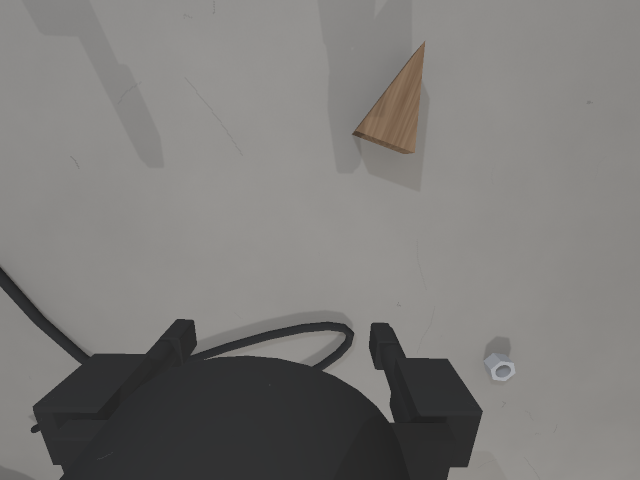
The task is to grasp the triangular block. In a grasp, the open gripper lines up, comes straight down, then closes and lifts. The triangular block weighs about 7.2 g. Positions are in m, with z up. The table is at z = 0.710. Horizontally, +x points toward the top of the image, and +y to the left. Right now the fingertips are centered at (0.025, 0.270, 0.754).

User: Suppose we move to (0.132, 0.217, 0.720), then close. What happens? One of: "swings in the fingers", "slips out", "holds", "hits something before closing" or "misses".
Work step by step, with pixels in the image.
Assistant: Open fingertips: (304, 106) and (472, 112)
Their height above the table: 0.010 m
Way in: clear.
The fingers overlap it by 0.007 m from their tips.
Width at the pads: 0.026 m
Once gripped, the pads press on it about 20° from head-on.
Weight: about 7.2 g
Center of mass: (393, 113), 0.002 m horizontally from the middle of where it's gripped
The pads can hold that.
Answer: holds
